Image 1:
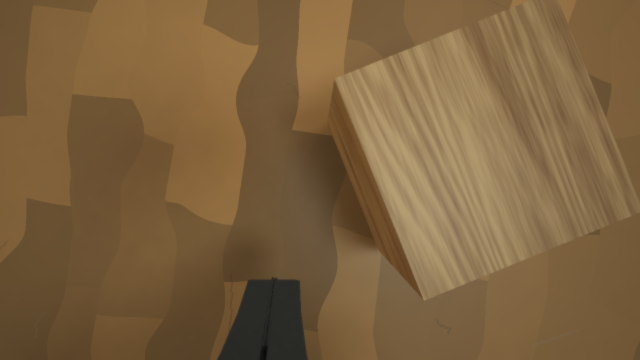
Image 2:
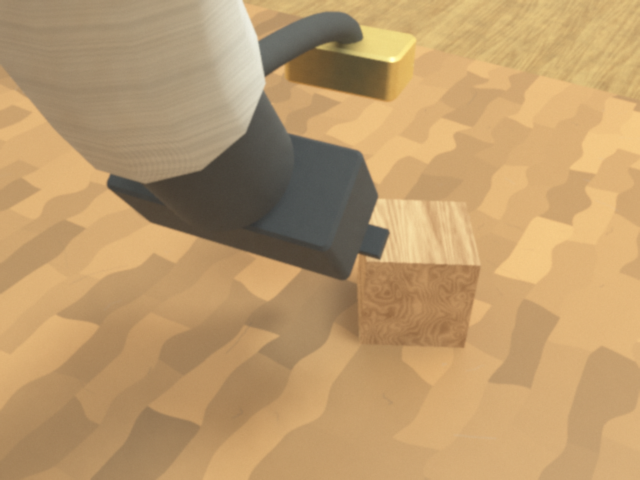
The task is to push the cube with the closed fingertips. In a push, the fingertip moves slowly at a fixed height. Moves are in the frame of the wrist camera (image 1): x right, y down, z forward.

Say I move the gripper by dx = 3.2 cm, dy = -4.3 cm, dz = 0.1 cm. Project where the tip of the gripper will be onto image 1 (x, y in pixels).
(384, 141)

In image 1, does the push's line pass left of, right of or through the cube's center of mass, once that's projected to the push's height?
Left of it

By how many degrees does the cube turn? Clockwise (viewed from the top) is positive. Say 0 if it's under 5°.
17

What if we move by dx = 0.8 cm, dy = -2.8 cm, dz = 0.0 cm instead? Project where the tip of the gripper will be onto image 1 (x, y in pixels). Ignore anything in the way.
(304, 191)

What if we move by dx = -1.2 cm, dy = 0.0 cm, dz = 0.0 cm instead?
(232, 289)

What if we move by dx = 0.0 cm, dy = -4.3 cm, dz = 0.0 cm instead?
(275, 139)

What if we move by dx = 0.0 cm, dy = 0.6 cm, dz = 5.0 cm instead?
(291, 264)

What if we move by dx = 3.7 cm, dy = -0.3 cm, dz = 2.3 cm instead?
(387, 258)
